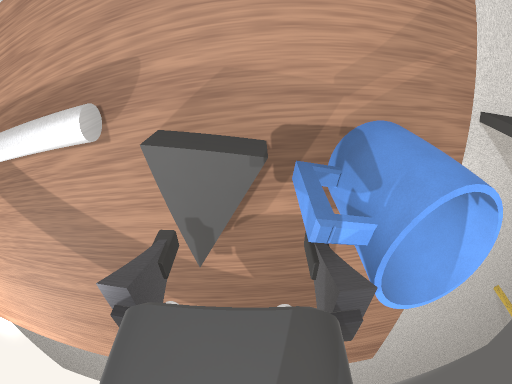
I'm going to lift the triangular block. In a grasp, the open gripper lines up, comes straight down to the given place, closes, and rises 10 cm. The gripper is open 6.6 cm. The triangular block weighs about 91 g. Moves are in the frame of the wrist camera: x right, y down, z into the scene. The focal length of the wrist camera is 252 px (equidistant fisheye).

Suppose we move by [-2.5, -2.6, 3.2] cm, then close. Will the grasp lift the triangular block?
Yes.

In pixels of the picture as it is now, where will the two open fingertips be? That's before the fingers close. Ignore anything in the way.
[157, 189] and [256, 188]

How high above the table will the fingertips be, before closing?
1.8 cm

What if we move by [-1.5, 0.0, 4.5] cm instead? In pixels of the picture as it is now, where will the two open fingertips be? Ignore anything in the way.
[177, 226] and [271, 226]
